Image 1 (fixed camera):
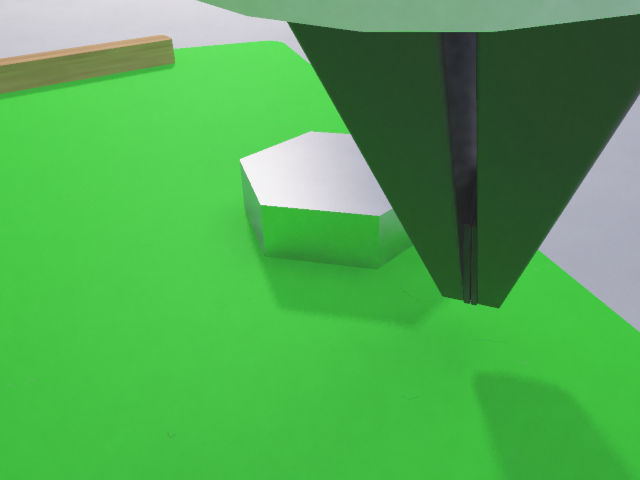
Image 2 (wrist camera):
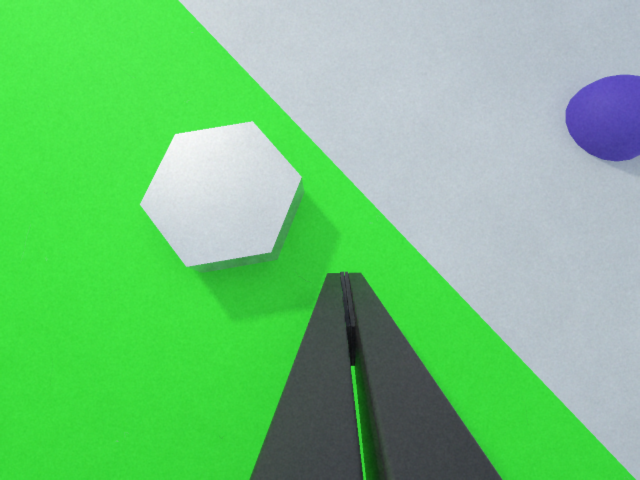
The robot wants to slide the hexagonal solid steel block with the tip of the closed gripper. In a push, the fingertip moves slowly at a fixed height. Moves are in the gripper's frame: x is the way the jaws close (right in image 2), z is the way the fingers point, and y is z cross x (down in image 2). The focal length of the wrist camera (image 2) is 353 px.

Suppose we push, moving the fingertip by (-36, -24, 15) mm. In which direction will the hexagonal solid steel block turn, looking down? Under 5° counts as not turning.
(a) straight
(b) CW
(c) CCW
a

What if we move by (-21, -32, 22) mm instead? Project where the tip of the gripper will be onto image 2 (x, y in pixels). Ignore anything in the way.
(296, 205)
